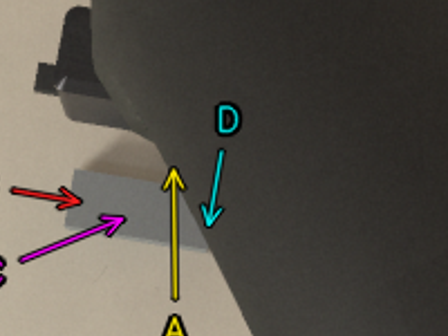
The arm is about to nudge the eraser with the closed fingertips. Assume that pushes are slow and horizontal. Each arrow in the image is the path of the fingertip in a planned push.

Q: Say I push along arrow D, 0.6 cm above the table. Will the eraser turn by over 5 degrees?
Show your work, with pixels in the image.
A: The push goes from (221, 150) to (208, 225).
In the image, it goes mostly down.
The center of mass is at (141, 211).
The push's line passes right of the center of mass.
Pushing down, right of the center of mass, turns it clockwise.
Answer: Yes.
